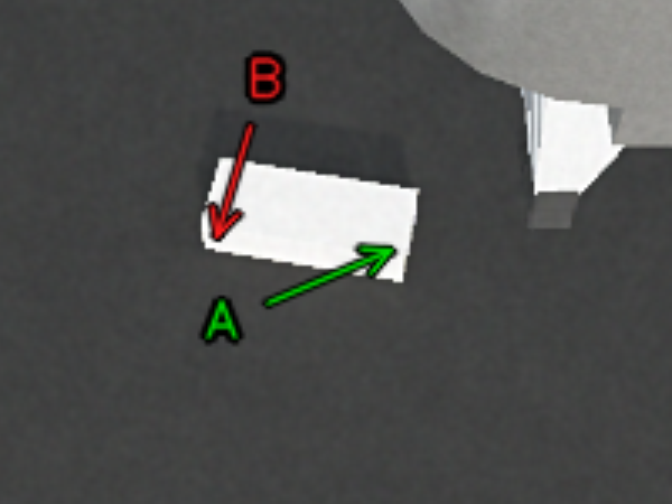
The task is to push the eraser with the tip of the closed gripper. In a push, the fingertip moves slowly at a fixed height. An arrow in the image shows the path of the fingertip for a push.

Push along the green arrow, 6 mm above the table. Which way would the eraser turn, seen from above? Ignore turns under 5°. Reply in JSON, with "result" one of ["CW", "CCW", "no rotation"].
{"result": "CCW"}

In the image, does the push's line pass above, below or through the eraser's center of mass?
Below it

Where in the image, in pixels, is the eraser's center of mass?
(311, 219)

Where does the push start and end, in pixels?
From (267, 303) to (390, 250)
